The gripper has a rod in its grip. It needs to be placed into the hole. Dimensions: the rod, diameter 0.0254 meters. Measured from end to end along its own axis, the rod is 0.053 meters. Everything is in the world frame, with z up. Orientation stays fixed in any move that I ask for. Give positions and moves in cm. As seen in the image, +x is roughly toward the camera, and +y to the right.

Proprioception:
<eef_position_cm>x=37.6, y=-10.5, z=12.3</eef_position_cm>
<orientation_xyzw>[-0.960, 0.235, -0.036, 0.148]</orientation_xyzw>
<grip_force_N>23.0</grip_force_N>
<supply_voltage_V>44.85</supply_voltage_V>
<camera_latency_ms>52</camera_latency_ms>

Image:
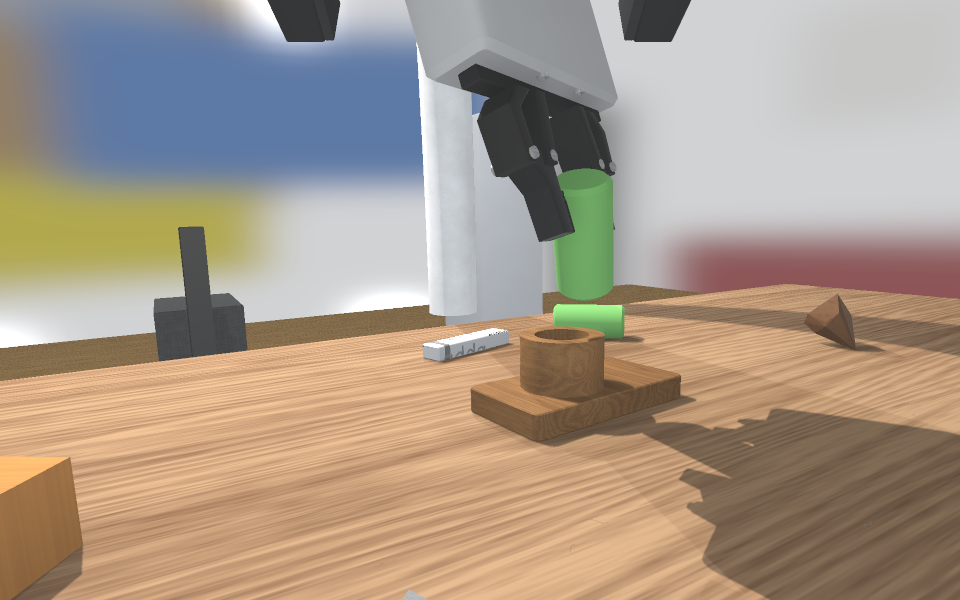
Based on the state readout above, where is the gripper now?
x=37.6, y=-10.5, z=12.3
